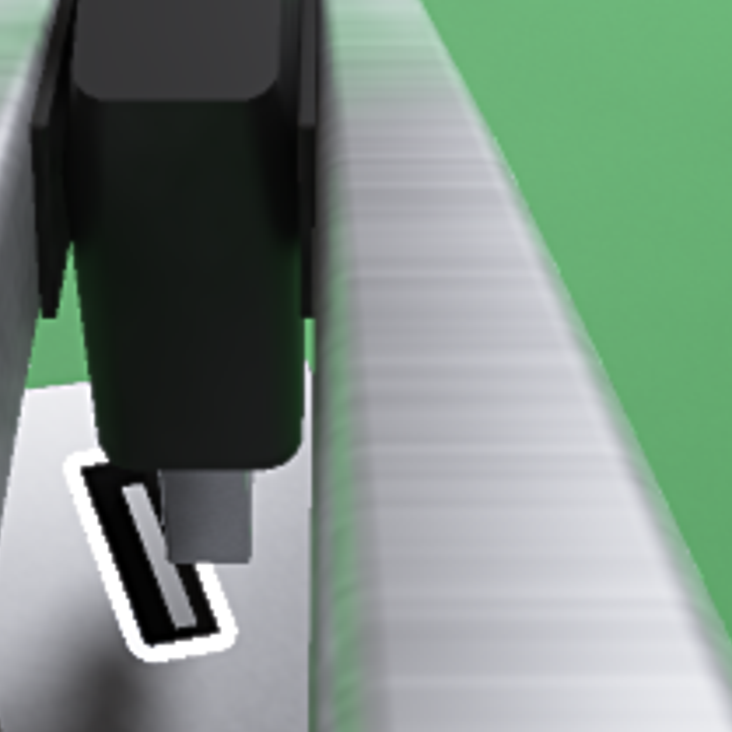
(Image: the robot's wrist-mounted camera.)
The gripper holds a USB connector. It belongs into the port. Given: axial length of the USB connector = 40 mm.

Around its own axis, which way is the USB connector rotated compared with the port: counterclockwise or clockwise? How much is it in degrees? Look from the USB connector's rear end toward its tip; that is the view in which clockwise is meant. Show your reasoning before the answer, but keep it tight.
Across its tip, its midline runs from (171, 468) to (253, 468)
Matched to the port, that would run from (173, 481) to (250, 454)
So it's rolled about 22° clockwise
Answer: Clockwise, 22°

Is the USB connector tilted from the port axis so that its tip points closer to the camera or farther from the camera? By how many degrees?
Farther, 13°

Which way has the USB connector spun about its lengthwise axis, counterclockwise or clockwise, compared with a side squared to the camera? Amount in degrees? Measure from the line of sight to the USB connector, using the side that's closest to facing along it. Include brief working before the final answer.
Across its tip, its midline runs from (171, 468) to (253, 468)
Square to the camera, that would run from (171, 471) to (253, 464)
So it's rolled about 5° clockwise
Answer: Clockwise, 5°
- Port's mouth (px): (148, 548)
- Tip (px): (212, 468)
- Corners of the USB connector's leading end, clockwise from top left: (176, 375), (255, 375), (251, 566), (166, 566)
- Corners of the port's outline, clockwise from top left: (76, 465), (152, 455), (223, 634), (144, 649)
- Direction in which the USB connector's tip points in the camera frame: [0.00, 0.67, 0.74]
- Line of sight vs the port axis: 38°
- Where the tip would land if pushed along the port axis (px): (168, 559)
